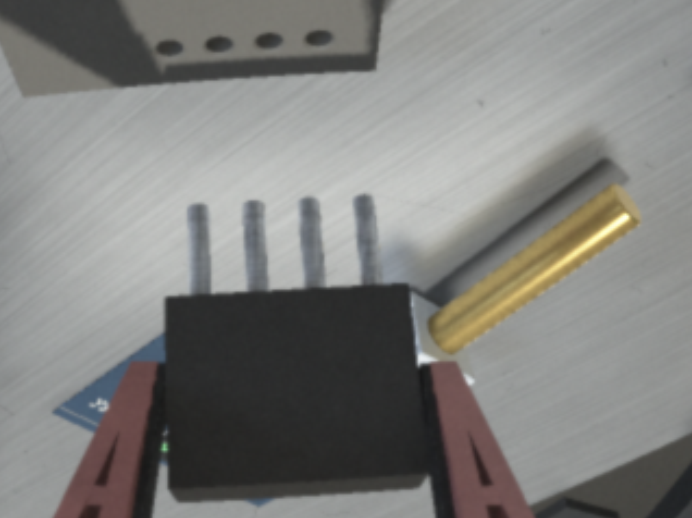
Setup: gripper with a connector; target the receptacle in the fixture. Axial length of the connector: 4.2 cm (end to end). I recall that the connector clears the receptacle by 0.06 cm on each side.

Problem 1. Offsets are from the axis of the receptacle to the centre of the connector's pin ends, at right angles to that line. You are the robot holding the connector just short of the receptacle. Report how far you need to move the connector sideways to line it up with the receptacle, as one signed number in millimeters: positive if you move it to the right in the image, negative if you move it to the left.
-4.1 mm
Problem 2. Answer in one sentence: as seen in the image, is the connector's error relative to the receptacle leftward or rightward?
Its error is rightward.
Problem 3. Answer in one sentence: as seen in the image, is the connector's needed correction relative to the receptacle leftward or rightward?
Its needed correction is leftward.
